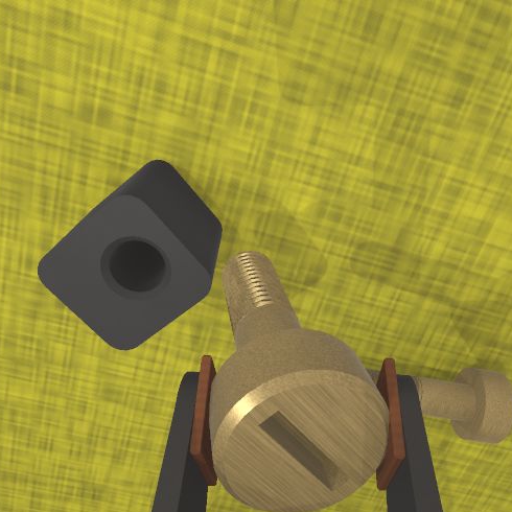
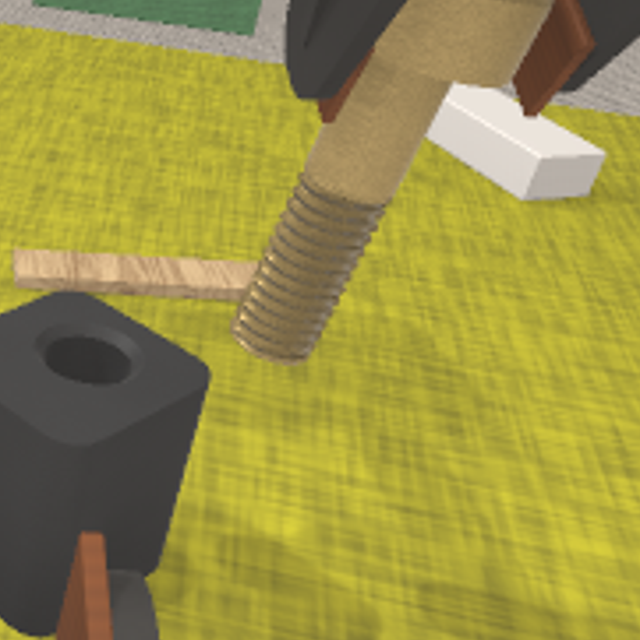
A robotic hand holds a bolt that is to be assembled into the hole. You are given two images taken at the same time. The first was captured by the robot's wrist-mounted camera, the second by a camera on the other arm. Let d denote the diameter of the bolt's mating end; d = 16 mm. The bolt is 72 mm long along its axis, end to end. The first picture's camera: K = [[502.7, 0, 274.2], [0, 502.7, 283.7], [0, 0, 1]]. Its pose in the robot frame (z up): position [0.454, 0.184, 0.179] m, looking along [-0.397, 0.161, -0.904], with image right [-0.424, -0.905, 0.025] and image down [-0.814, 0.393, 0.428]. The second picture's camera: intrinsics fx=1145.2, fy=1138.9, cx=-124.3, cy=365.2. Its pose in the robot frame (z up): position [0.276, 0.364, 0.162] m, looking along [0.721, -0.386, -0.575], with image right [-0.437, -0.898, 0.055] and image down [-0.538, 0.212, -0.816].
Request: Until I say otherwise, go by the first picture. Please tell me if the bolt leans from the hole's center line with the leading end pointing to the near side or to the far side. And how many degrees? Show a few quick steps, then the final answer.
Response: Leading end at [248, 275]
50 mm back along its center line: [280, 374]
If it were straight, that would be at [242, 377]
The difference has a component of 11.7 px to the near side
At about 4.2 px/mm, that's 11.7 / 4.2 = 2.8 mm
Its back end leans asin(2.8 / 50) = 3° that way, so its leading end points to the far side
Final answer: Far side, 3°

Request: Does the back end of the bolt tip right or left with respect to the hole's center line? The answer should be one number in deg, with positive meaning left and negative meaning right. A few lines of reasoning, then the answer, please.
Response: Leading end at [248, 275]
50 mm back along its center line: [280, 374]
If it were straight, that would be at [242, 377]
The difference has a component of 35.1 px right
At about 4.87 px/mm, that's 35.1 / 4.87 = 7.2 mm
Its back end leans asin(7.2 / 50) = 8° that way, so its leading end points left
Final answer: -8

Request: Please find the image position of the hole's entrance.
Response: [135, 269]

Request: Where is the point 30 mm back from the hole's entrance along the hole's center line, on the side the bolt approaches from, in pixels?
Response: [108, 319]

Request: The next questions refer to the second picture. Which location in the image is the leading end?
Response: [268, 342]

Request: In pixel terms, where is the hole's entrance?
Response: [89, 352]

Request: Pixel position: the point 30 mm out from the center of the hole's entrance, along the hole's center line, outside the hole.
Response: [117, 211]

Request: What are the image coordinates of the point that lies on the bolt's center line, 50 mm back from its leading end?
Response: [390, 95]

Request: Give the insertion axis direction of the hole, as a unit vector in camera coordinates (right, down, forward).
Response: [-0.06, 0.82, 0.58]

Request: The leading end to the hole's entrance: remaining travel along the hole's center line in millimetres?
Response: 4.0 mm

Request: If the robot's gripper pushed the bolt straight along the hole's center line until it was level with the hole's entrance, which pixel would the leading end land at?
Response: [262, 360]

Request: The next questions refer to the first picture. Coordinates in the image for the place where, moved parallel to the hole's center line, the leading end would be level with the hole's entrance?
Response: [248, 269]

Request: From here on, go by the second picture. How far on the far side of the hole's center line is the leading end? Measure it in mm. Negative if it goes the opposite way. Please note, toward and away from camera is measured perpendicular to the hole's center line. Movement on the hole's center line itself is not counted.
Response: 11.3

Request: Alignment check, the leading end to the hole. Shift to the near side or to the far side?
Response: Near side
